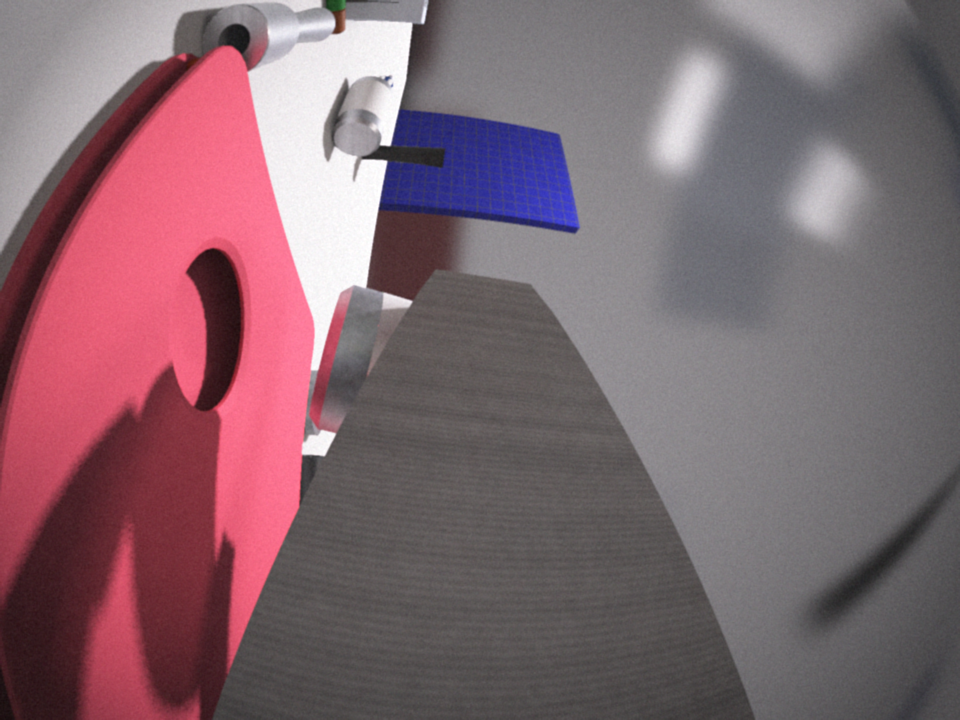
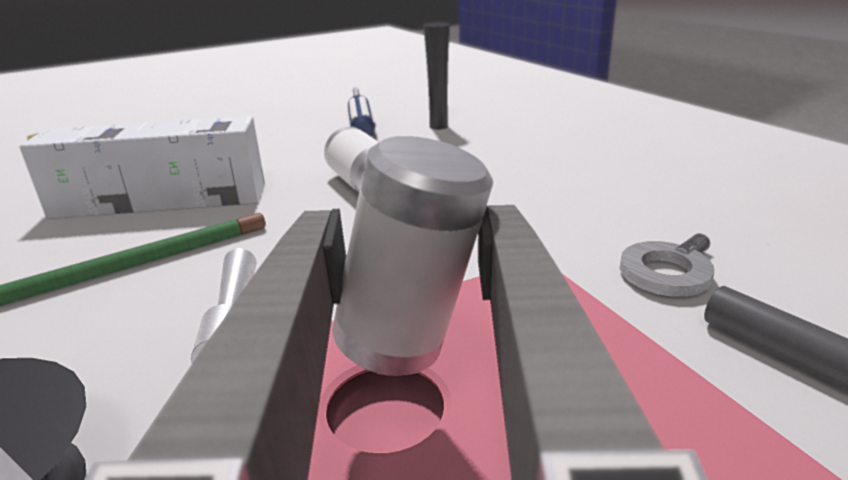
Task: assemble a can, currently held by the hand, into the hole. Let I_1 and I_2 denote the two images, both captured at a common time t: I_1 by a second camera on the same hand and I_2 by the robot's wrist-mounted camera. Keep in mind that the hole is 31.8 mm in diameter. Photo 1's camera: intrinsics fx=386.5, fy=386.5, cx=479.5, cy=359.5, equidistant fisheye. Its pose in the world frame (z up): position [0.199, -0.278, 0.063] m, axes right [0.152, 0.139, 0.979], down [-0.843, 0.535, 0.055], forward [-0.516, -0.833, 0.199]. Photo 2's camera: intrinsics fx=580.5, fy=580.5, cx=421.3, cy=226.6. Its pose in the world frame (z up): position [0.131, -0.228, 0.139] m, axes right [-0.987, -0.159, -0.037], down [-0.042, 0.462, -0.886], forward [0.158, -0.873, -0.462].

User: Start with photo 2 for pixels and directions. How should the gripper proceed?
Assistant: Swing the can's tail end 15 deg left, pivoting on its leading end. Shift the can 3.2 mm away from the camera. Then push it straight in.
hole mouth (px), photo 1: (217, 330)
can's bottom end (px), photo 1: (323, 353)
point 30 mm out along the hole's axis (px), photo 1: (364, 337)
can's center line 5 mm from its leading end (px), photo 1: (349, 360)
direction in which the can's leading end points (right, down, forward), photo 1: [-0.90, -0.25, -0.36]
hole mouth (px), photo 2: (385, 402)
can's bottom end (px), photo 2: (385, 342)
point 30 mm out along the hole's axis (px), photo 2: (376, 311)
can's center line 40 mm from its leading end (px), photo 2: (422, 197)
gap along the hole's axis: 22.7 mm
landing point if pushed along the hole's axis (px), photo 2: (391, 411)
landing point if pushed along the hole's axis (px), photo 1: (214, 347)
